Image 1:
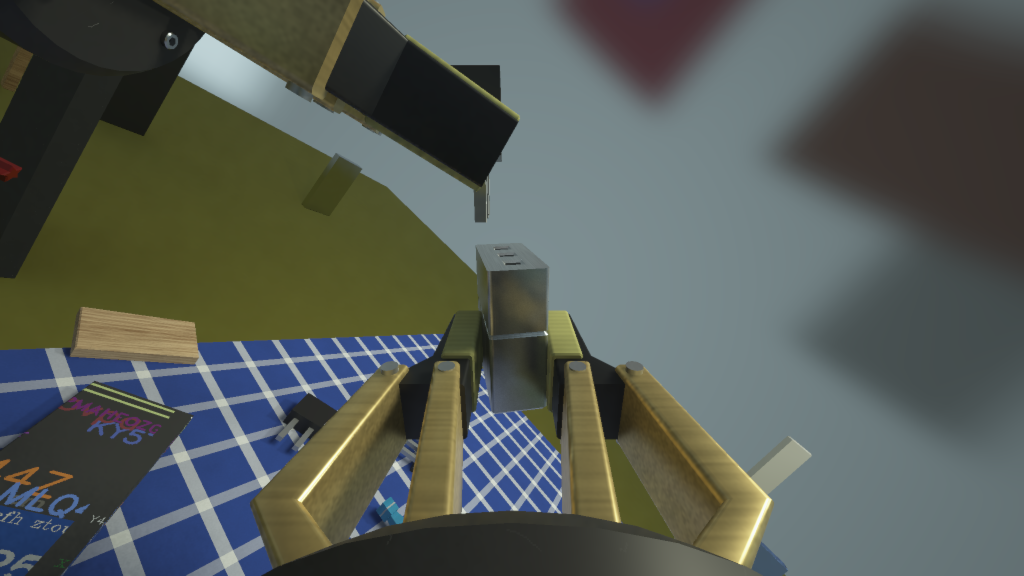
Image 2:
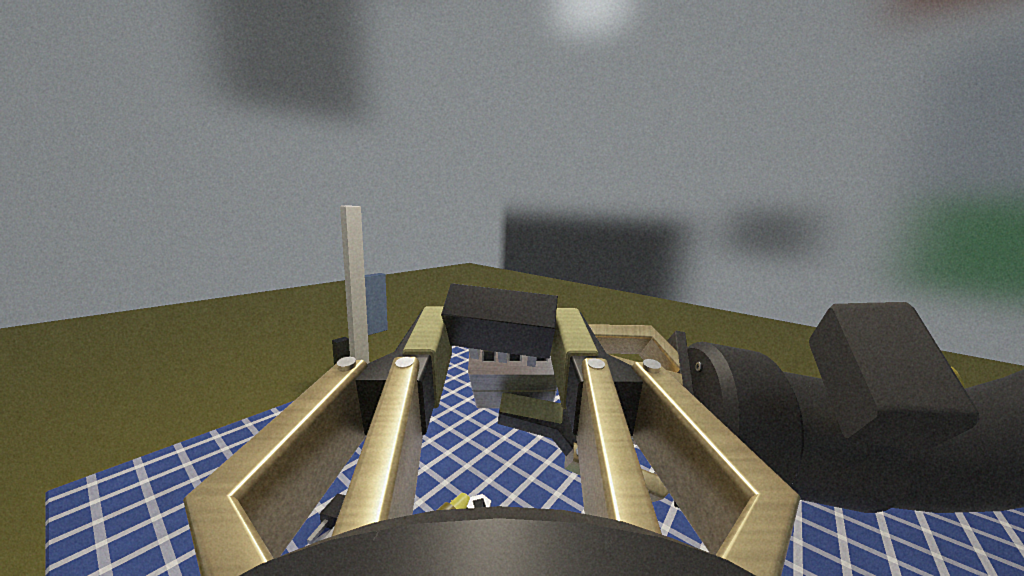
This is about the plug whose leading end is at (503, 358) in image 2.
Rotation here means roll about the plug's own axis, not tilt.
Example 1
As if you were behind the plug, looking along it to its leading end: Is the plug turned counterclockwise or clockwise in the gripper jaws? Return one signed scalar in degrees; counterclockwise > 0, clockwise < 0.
-8.8

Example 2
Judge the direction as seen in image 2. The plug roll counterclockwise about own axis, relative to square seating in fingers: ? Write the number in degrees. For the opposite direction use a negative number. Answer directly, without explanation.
-8.8

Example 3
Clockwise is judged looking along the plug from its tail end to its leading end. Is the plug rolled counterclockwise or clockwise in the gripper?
Clockwise
